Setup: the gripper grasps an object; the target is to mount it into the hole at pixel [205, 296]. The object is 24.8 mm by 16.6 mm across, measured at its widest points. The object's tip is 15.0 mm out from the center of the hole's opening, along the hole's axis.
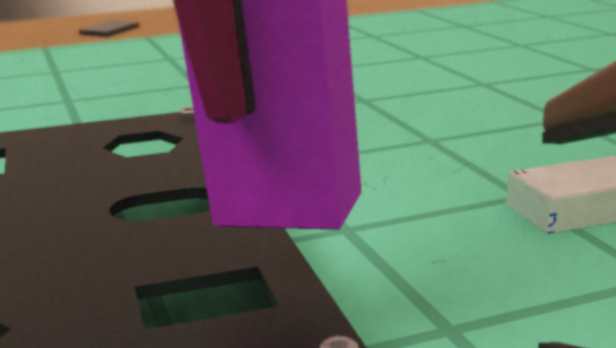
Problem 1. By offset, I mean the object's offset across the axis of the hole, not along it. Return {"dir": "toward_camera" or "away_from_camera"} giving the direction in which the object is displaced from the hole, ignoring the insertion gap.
{"dir": "away_from_camera"}

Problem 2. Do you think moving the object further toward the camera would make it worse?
No

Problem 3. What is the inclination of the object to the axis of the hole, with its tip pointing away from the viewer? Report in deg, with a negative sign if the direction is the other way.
-0.7

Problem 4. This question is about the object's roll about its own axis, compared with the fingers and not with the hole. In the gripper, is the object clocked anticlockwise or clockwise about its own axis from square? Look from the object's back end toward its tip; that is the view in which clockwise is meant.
Anticlockwise

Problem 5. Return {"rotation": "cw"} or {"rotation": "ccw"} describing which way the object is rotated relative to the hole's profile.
{"rotation": "cw"}

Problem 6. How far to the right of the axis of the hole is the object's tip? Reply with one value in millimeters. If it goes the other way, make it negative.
17

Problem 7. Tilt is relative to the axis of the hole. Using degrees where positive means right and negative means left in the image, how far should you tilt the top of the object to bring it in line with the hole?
4.3°

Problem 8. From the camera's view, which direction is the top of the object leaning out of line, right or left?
Left

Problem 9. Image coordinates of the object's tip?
[289, 211]

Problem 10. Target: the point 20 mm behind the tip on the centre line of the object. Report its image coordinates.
[276, 109]

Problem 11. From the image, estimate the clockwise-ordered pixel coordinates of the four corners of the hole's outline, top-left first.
[134, 286], [257, 266], [279, 305], [145, 329]

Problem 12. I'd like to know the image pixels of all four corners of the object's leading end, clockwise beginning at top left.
[246, 195], [358, 196], [338, 230], [218, 226]

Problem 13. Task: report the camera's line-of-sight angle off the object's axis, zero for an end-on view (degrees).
67.1

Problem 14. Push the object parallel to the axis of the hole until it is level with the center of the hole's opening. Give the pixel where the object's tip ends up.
[292, 280]

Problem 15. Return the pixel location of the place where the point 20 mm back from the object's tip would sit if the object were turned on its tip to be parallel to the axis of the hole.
[285, 109]
